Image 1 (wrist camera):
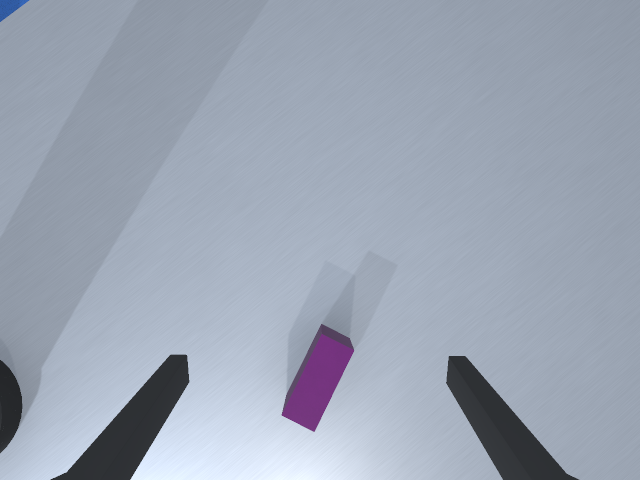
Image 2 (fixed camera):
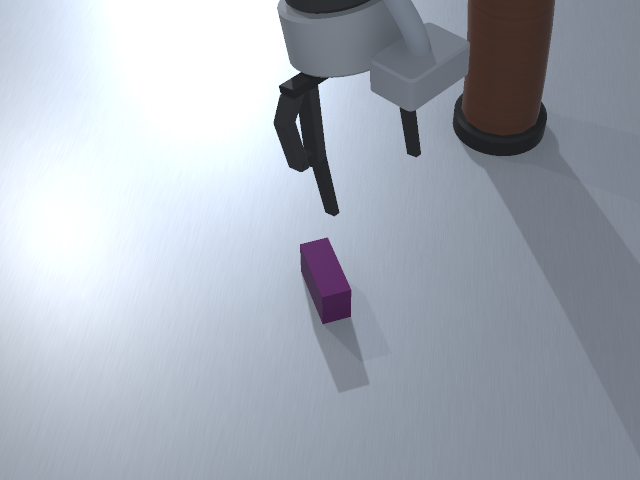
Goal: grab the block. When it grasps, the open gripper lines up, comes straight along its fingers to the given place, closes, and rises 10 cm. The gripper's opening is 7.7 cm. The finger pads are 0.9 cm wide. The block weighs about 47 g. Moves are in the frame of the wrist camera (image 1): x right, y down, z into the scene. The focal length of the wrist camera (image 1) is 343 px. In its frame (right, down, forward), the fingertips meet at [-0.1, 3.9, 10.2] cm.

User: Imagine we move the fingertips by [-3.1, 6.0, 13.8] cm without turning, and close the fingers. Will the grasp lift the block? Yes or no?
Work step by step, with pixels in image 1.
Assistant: Open fingertips: [219, 381] and [329, 381]
Their height above the table: 2.5 cm
Way in: a finger hits the block at [330, 398].
Answer: No

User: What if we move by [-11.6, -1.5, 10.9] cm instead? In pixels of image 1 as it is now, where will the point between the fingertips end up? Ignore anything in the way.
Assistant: [130, 277]

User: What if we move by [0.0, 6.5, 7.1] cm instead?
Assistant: [318, 444]
